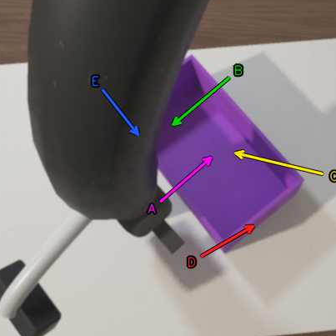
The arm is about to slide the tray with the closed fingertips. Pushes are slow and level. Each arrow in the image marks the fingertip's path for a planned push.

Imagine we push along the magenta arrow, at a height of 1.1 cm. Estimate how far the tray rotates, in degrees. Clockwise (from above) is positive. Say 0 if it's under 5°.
0
